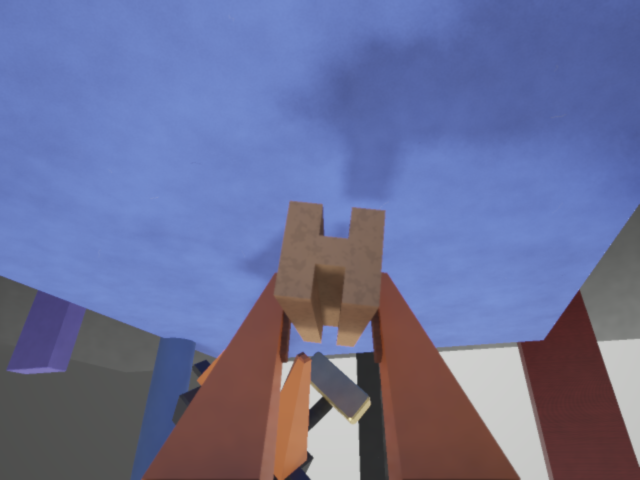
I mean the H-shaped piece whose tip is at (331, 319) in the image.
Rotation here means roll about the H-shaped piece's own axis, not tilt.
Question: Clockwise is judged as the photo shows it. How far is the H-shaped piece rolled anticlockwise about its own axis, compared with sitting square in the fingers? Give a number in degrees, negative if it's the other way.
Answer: -6
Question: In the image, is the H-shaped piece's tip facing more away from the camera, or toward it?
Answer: Away
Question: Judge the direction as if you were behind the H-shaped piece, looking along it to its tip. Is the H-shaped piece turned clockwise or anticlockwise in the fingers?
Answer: Clockwise
